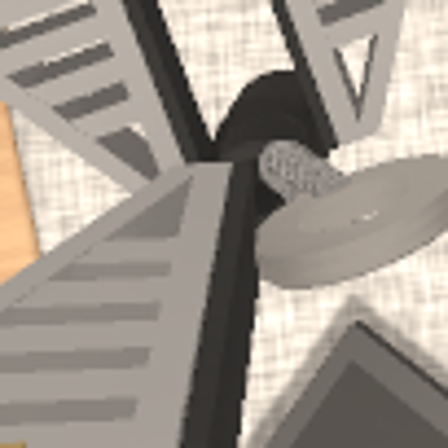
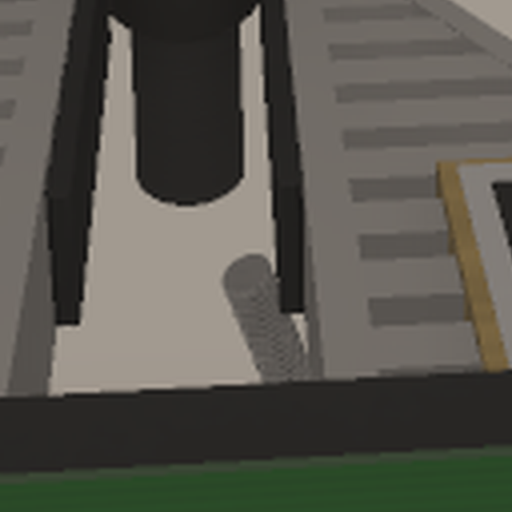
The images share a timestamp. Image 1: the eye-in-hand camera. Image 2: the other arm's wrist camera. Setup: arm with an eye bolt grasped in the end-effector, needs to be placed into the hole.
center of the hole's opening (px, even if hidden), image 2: (191, 176)
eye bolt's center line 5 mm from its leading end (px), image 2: (267, 325)
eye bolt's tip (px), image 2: (245, 273)
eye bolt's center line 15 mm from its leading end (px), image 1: (331, 198)
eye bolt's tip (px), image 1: (282, 163)
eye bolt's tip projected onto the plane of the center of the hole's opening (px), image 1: (287, 147)
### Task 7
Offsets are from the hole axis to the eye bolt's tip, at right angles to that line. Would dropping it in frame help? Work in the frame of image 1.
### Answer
Yes
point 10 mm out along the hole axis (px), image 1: (243, 218)
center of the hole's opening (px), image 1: (255, 189)
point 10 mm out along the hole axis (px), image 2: (195, 295)
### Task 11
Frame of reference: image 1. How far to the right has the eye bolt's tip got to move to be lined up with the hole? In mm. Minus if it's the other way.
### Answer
-3
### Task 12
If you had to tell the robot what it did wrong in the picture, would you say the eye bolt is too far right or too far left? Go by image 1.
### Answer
I'd say it's too far right.
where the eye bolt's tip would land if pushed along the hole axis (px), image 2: (243, 192)
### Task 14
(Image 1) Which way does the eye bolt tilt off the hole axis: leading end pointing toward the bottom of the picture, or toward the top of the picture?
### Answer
down
